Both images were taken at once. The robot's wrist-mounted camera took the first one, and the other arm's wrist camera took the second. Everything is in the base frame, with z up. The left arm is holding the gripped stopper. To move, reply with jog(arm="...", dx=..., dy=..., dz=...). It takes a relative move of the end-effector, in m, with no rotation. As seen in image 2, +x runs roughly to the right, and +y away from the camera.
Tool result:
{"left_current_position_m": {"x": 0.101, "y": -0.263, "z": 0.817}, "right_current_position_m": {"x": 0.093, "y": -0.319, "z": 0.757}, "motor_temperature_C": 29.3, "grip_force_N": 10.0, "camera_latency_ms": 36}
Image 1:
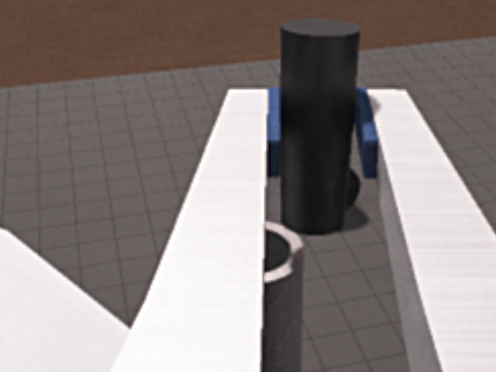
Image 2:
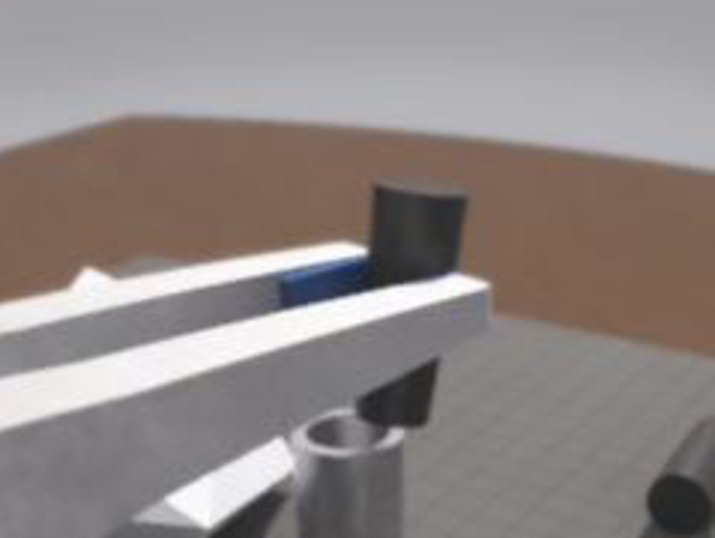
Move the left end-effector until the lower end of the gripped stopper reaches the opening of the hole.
jog(arm="left", dx=-0.007, dy=0.008, dz=-0.006)
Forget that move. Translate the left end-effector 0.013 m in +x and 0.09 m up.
jog(arm="left", dx=0.013, dy=0.000, dz=0.090)
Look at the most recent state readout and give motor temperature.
29.3 C
